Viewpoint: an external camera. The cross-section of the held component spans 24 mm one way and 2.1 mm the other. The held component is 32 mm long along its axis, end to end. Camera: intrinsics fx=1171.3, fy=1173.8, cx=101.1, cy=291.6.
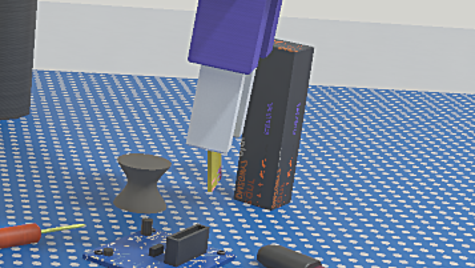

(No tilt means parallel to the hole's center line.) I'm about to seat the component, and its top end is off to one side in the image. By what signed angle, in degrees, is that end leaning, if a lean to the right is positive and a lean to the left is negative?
-7°
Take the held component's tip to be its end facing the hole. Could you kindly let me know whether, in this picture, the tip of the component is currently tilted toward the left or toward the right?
The tip is tilted toward the right.
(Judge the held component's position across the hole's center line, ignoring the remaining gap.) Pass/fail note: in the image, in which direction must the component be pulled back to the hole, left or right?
Left
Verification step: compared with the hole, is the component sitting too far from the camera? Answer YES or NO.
YES
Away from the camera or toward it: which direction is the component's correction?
Toward the camera.
